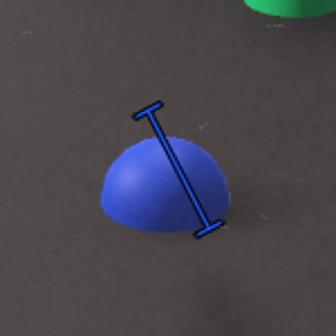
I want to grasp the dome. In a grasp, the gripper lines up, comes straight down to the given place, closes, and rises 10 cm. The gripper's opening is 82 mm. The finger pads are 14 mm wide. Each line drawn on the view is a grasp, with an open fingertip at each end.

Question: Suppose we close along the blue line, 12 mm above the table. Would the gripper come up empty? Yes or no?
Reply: Yes
